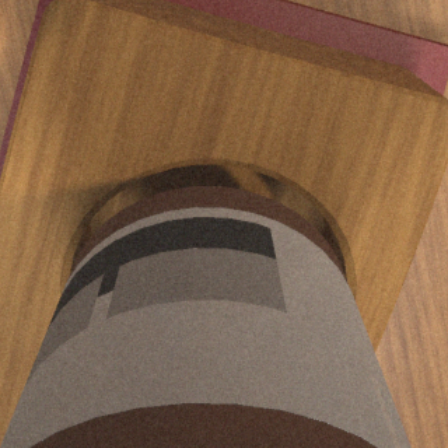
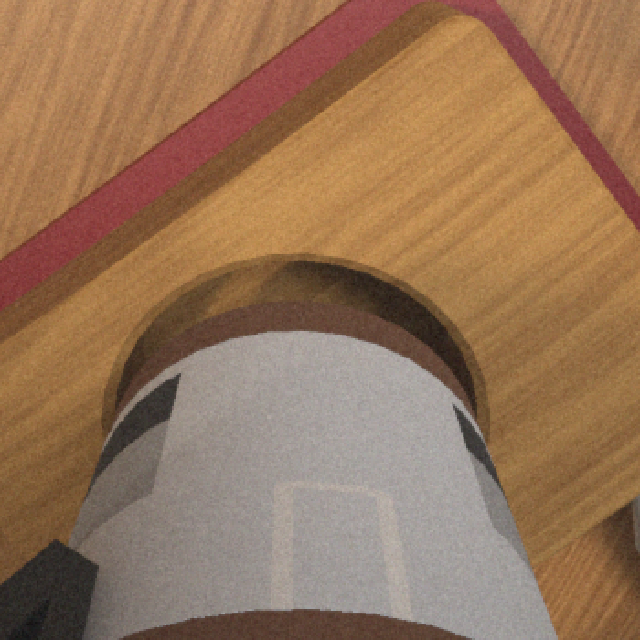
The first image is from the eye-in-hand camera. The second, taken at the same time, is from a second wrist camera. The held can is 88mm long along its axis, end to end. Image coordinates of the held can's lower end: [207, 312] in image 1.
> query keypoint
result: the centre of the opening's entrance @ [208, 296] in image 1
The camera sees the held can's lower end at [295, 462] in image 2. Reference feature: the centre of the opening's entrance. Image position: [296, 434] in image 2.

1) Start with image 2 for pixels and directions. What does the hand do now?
It's lined up and straight, so push it straight in.

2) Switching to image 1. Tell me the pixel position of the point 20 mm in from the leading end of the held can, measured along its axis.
[206, 366]

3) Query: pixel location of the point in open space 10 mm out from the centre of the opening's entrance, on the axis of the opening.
[208, 320]

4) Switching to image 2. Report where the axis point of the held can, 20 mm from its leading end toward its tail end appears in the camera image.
[295, 537]

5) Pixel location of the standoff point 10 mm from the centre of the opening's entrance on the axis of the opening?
[296, 466]

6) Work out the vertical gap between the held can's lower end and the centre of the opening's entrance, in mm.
7.8

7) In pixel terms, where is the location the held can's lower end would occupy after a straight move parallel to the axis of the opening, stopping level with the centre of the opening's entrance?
[295, 438]

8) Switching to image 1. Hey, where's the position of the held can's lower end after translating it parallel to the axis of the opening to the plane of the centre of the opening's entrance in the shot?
[206, 294]
